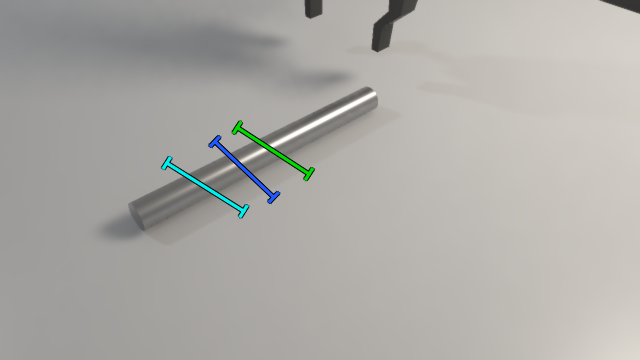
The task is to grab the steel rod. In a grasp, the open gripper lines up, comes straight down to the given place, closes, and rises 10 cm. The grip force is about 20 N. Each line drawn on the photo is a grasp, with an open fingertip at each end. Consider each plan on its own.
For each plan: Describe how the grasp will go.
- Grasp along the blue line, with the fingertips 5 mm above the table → It's held firmly, and lifts cleanly.
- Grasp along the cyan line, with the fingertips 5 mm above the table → It swings in the fingers, since they grip too far from its center of mass.
